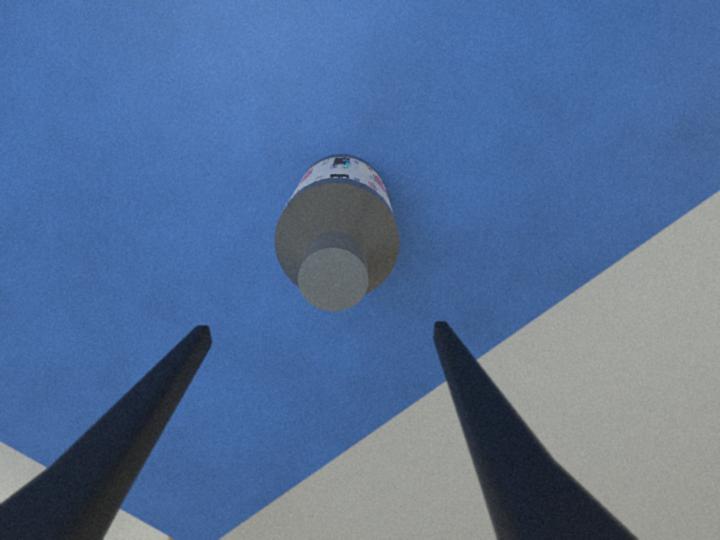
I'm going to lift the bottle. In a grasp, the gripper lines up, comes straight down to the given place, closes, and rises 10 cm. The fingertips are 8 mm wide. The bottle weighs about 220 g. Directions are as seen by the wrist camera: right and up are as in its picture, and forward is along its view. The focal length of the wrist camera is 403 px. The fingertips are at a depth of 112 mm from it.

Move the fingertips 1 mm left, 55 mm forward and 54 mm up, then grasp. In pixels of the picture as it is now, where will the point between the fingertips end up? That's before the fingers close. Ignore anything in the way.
[332, 182]

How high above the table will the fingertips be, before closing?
110 mm

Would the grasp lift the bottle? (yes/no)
no

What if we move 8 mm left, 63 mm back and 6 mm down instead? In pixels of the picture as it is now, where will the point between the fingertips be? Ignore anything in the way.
[210, 464]

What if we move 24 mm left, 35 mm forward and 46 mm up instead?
[265, 193]
